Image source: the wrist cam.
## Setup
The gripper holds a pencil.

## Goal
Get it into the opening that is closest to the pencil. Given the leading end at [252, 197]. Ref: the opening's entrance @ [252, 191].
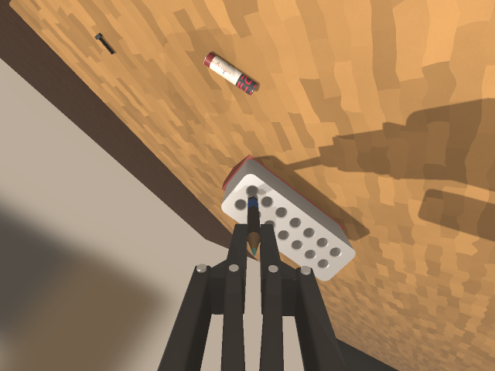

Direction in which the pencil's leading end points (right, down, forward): [0.01, -0.23, 0.97]
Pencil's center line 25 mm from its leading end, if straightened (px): [252, 208]
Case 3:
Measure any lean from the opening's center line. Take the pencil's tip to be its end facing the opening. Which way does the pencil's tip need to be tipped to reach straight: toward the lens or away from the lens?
Toward the lens, by 6.6°.
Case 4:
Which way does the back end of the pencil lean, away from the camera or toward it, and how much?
Toward the camera, 6.6 degrees.
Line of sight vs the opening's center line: 21.4°
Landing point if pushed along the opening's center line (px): [252, 193]
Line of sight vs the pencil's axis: 16.2°
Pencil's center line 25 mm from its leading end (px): [252, 205]
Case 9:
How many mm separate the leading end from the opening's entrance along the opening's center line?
Unclear from this far: probably 6 to 34 mm. A closer look would settle it.
